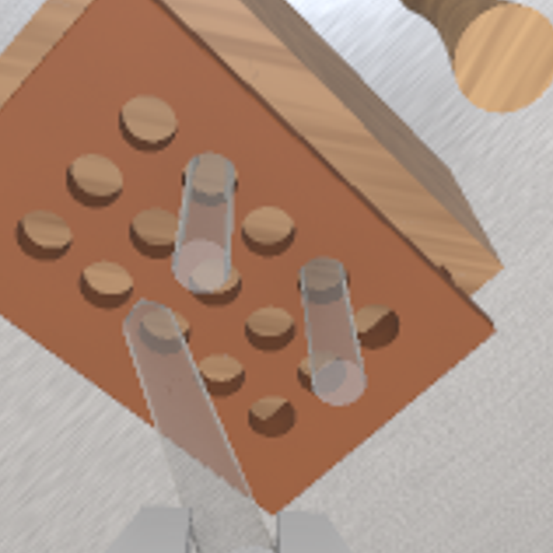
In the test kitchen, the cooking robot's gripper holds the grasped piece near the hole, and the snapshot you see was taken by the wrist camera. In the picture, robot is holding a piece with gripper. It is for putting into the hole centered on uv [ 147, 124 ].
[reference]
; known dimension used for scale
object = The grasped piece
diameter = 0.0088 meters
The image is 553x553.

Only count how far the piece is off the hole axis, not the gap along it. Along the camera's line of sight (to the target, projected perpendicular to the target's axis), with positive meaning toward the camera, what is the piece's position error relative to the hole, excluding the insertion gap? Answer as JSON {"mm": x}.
{"mm": -25.3}
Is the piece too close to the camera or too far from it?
Too far
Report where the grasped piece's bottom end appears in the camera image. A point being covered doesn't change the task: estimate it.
(142, 305)
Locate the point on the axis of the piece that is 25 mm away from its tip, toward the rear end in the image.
(169, 377)
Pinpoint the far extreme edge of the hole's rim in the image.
(141, 151)
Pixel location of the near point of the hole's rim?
(154, 96)
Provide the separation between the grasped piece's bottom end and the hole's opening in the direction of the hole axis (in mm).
20.9 mm
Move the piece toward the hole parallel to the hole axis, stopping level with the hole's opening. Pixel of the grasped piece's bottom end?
(152, 256)
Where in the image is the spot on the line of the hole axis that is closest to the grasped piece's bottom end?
(136, 161)
